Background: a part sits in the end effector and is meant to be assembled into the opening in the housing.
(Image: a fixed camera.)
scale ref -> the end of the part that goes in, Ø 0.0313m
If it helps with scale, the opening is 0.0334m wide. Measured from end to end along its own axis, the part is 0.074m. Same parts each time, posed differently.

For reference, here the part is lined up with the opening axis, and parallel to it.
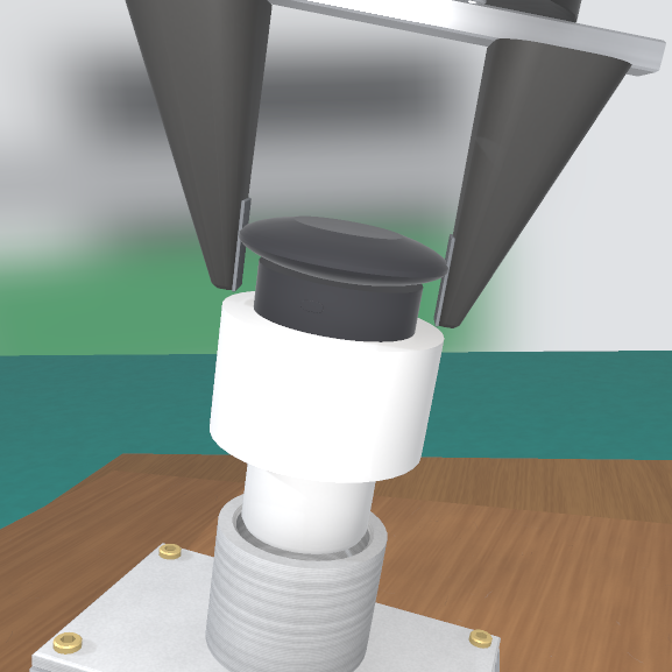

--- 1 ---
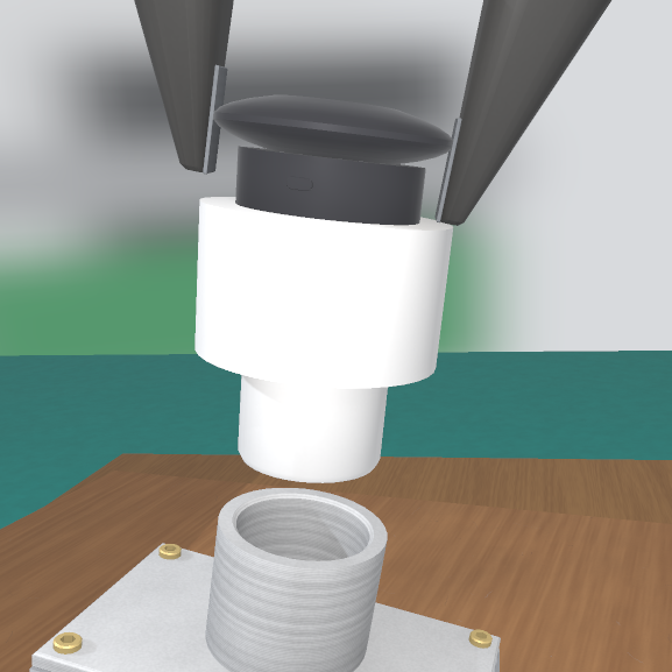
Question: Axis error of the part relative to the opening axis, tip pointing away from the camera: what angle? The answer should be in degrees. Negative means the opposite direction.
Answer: -2

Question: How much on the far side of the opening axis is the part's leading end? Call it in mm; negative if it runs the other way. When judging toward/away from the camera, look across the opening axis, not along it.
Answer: -15.6

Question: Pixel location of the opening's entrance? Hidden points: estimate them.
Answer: [304, 524]
